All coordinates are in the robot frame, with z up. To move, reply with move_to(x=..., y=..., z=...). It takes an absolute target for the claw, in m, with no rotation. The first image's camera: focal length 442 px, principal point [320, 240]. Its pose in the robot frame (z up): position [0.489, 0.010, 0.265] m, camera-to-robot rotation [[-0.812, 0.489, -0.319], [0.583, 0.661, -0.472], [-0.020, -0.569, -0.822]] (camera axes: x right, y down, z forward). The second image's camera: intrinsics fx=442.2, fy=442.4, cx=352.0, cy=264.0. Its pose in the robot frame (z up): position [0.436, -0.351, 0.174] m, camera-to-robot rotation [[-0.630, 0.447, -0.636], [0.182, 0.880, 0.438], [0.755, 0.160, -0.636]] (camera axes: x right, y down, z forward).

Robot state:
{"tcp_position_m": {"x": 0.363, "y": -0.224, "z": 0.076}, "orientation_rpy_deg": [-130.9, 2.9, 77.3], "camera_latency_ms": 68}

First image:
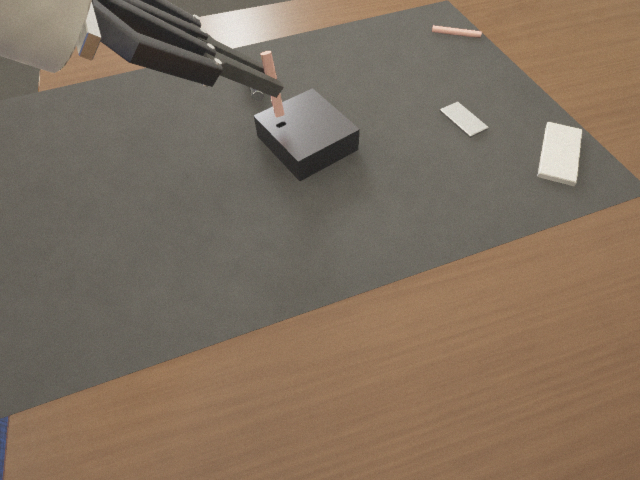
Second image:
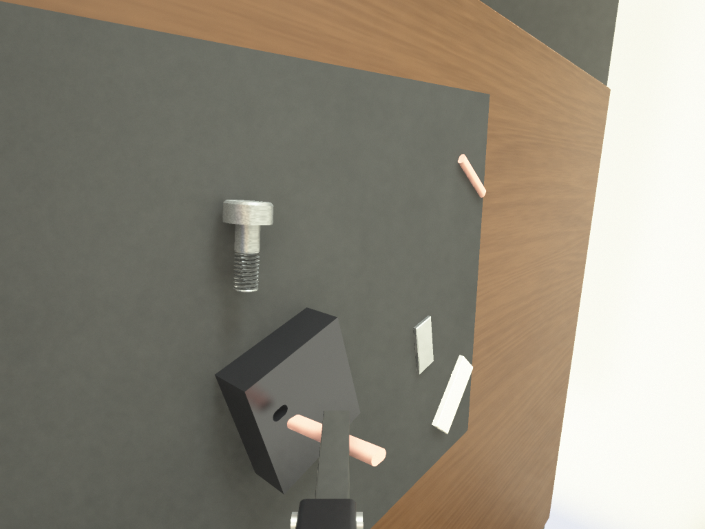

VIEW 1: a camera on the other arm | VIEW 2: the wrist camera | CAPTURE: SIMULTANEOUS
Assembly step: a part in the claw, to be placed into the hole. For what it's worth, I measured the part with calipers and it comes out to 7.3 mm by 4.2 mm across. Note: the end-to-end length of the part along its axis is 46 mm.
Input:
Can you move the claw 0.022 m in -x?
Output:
move_to(x=0.341, y=-0.224, z=0.076)
